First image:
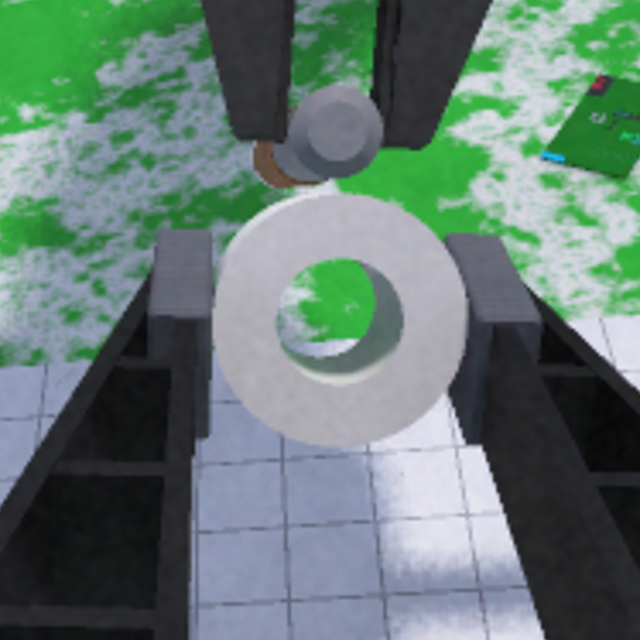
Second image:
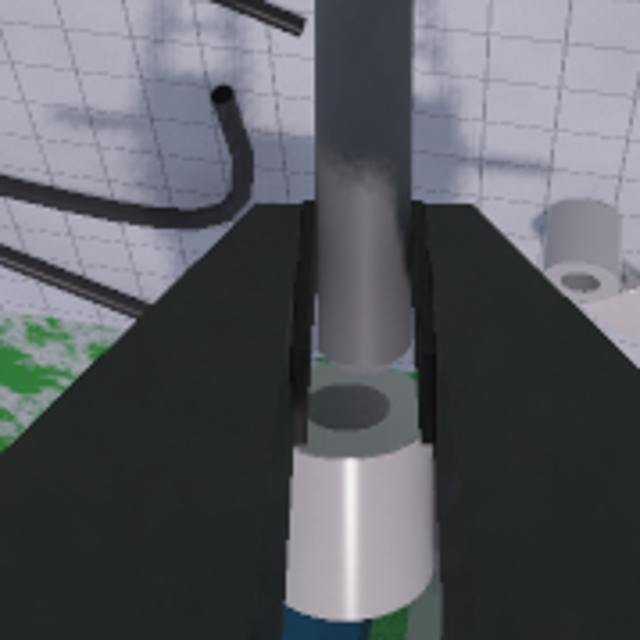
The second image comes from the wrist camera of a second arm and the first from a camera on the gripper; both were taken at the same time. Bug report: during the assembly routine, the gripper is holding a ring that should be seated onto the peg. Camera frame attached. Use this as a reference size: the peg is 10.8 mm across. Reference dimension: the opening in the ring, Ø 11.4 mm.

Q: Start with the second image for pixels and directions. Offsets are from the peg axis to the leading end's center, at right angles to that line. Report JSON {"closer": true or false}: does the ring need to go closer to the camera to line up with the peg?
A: {"closer": true}
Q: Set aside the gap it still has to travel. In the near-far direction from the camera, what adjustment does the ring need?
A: Move it nearer the camera.
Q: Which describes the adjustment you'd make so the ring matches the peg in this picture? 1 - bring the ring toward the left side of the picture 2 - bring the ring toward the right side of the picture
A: 2
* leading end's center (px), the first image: (320, 303)
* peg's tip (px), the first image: (338, 131)
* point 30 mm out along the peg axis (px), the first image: (368, 117)
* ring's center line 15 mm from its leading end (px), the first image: (333, 315)
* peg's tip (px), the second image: (363, 359)
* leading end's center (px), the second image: (346, 406)
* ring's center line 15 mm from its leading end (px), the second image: (346, 516)
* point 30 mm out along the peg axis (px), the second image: (363, 605)
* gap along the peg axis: 16 mm
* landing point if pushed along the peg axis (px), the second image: (346, 285)
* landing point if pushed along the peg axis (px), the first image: (308, 292)
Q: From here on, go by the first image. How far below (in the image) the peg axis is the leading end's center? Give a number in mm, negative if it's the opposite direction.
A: 18
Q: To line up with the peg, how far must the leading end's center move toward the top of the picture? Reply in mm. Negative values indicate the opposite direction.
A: 18
